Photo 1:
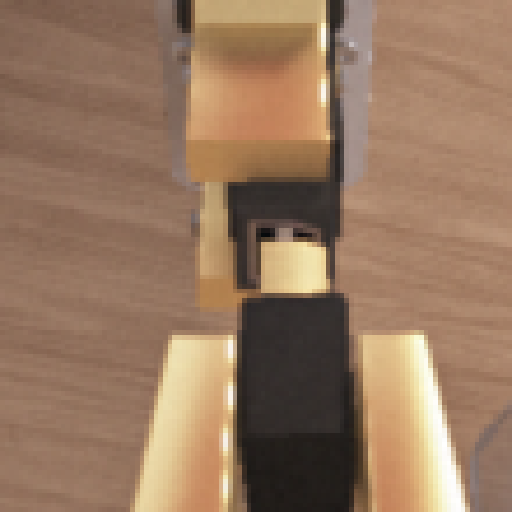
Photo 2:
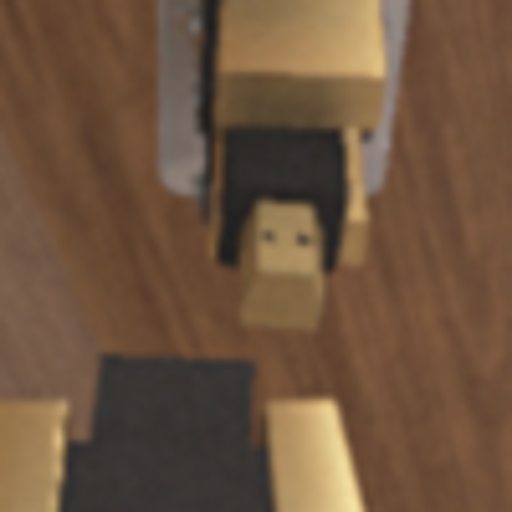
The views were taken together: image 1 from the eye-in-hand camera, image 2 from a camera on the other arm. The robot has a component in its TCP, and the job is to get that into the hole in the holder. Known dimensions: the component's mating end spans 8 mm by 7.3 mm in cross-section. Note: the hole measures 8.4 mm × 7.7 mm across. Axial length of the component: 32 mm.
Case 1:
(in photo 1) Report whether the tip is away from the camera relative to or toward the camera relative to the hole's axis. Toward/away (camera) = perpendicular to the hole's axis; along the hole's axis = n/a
Toward
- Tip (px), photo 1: [295, 267]
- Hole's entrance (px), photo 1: [284, 251]
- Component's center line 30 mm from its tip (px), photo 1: [297, 459]
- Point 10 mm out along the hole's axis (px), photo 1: [284, 301]
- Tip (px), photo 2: [281, 300]
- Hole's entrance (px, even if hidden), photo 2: [176, 407]
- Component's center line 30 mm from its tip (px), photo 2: [281, 141]
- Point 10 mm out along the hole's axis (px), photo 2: [182, 339]
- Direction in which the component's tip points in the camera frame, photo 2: [-0.06, 0.71, -0.70]
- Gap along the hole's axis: 15.3 mm
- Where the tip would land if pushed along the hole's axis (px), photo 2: [282, 402]
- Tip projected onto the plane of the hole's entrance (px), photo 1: [294, 190]
